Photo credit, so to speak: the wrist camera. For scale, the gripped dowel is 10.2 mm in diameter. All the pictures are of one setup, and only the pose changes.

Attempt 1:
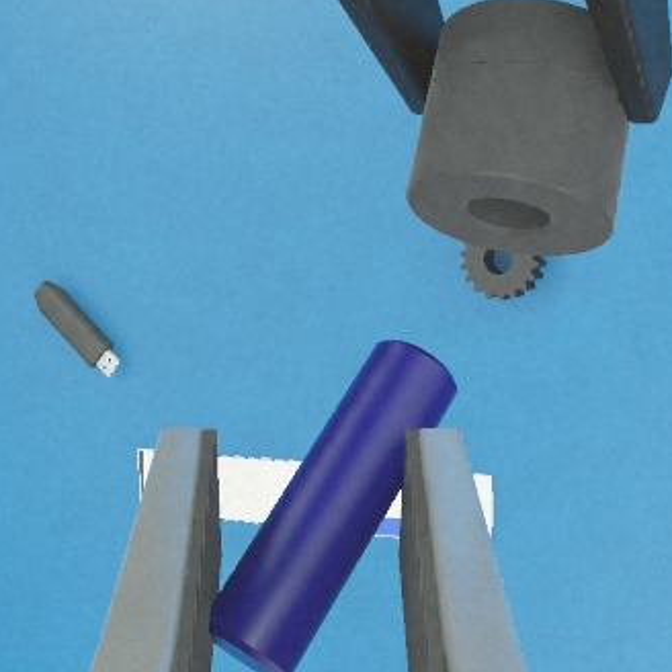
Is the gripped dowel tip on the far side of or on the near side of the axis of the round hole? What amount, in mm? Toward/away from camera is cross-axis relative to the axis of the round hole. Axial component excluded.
near side, 12 mm
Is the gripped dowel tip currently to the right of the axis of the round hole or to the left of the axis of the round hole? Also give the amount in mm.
left, 7 mm
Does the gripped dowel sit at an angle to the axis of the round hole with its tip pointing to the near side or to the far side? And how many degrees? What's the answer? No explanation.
far side, 9°
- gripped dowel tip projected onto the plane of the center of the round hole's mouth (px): (458, 168)
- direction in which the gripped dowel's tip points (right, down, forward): [0.51, -0.75, 0.41]

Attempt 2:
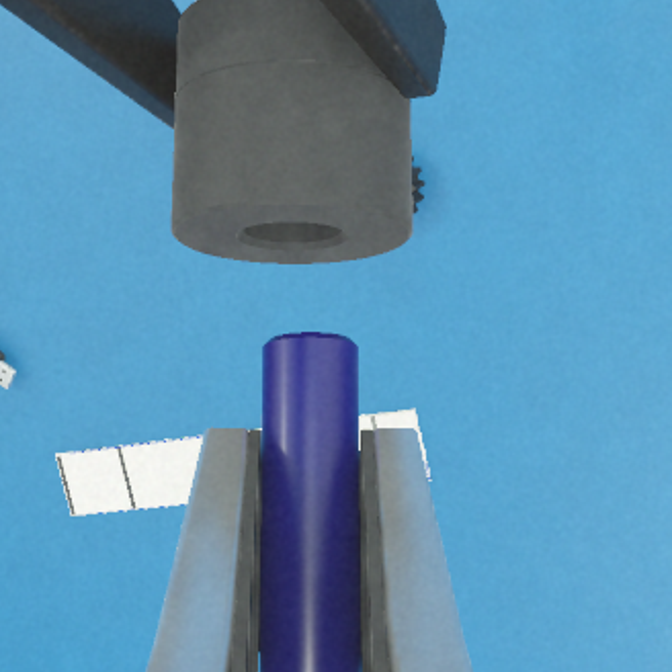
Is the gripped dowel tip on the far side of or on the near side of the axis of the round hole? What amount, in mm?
far side, 3 mm
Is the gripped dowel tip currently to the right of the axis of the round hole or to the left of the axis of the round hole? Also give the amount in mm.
right, 2 mm
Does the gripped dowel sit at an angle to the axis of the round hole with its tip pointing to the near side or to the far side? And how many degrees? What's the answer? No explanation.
far side, 2°
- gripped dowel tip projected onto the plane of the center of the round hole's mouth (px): (310, 243)
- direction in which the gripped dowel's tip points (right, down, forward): [-0.01, -0.96, 0.29]

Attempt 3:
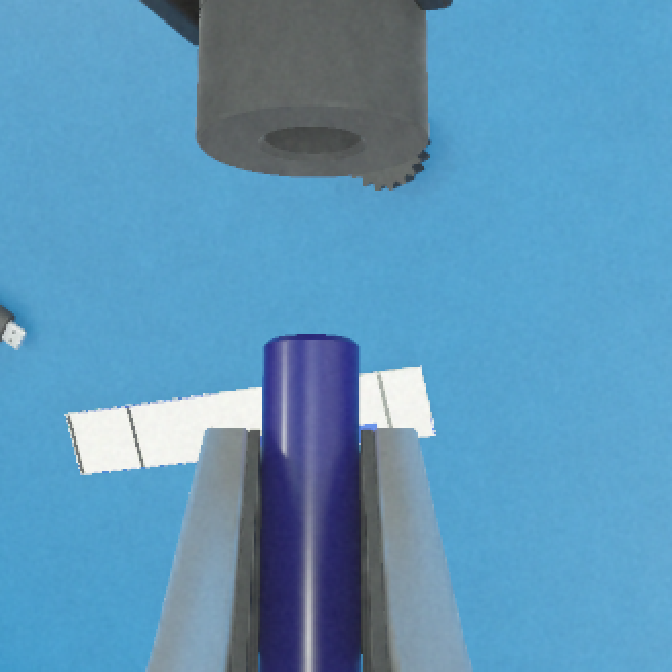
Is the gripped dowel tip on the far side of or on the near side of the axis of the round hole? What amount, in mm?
0 mm
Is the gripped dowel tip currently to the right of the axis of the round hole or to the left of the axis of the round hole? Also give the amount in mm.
0 mm
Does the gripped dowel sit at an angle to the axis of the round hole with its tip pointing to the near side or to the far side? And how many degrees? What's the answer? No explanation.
0°
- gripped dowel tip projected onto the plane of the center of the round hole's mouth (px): (312, 144)
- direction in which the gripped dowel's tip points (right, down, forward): [0.00, -0.97, 0.25]

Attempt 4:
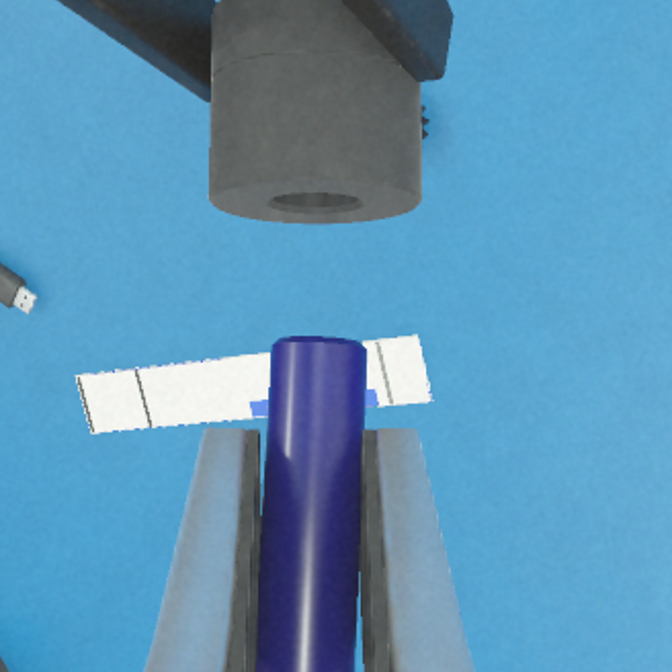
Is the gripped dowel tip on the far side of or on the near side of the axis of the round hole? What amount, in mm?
near side, 15 mm
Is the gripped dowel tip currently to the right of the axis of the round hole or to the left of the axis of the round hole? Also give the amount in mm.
right, 1 mm
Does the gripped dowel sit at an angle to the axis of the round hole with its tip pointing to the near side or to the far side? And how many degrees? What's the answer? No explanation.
far side, 1°
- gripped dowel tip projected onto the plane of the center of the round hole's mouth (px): (320, 173)
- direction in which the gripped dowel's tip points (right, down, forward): [0.05, -0.98, 0.21]

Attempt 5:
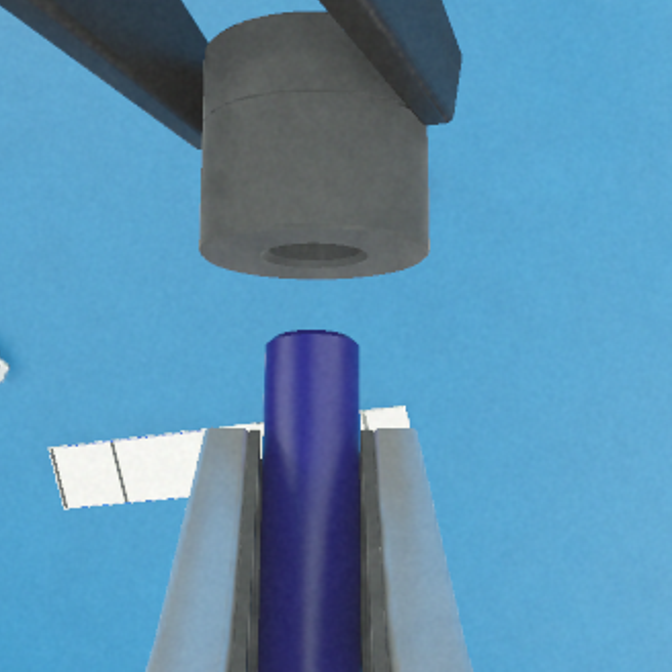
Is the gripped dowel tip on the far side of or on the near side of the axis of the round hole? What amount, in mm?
near side, 3 mm
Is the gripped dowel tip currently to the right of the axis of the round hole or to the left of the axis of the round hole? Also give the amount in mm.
0 mm
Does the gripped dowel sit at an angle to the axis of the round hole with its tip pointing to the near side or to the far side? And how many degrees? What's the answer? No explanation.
far side, 7°
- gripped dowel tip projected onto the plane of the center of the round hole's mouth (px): (312, 250)
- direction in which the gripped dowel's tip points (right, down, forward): [0.00, -0.93, 0.37]

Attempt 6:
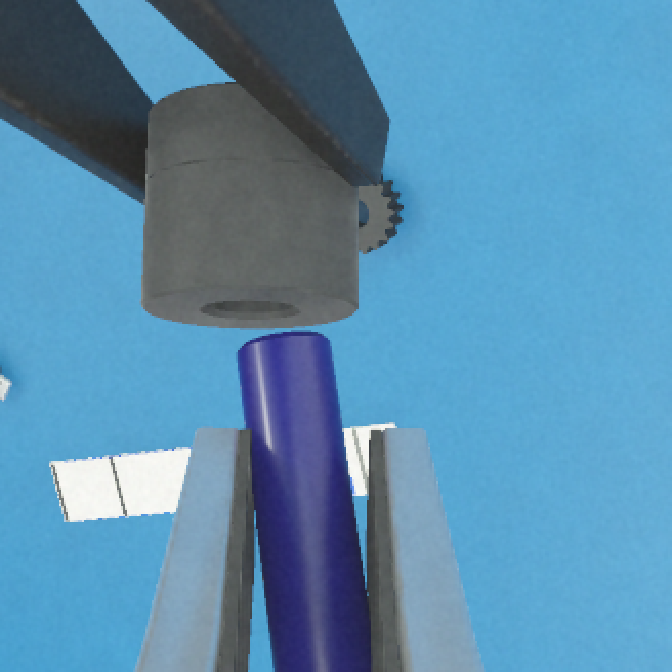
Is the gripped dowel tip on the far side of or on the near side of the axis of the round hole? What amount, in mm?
near side, 13 mm
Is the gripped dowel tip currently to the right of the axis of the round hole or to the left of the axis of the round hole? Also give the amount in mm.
right, 4 mm
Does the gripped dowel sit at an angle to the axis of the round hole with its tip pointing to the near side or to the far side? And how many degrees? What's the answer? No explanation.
far side, 5°
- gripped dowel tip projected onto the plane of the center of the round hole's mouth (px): (283, 288)
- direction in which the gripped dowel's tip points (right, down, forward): [-0.14, -0.94, 0.32]

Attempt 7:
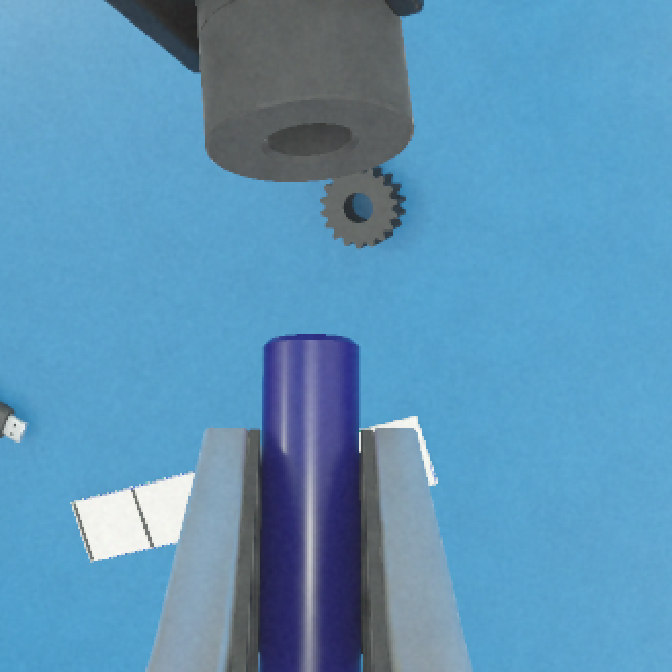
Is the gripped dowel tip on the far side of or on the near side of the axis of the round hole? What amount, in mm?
near side, 12 mm
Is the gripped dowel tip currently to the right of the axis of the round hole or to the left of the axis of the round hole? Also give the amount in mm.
left, 2 mm
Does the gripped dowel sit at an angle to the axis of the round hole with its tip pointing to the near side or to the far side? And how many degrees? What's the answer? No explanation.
near side, 5°
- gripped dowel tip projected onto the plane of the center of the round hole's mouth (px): (290, 103)
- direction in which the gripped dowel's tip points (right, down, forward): [0.00, -0.97, 0.25]

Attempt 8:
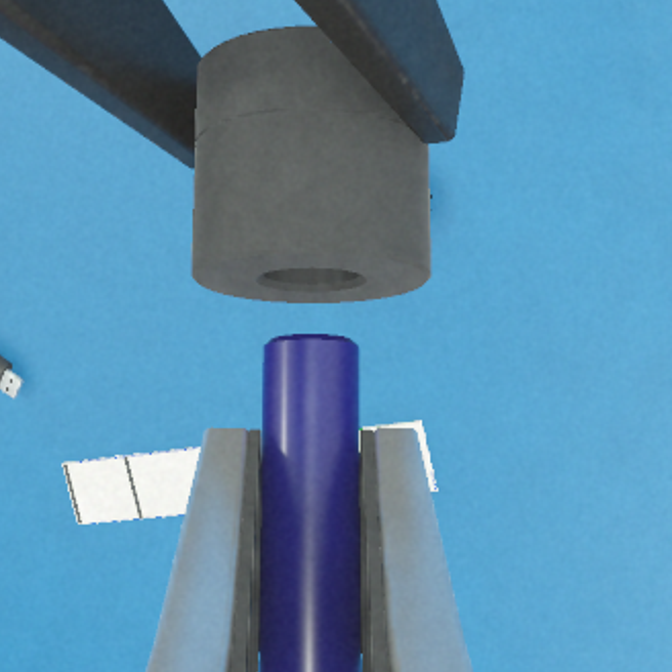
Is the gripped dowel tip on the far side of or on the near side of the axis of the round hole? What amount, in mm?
0 mm
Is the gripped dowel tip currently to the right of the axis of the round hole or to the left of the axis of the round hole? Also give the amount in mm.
0 mm
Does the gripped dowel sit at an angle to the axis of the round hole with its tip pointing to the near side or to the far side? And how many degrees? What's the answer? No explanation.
0°
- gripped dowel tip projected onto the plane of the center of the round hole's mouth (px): (311, 280)
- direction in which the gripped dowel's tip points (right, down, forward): [0.00, -0.97, 0.26]
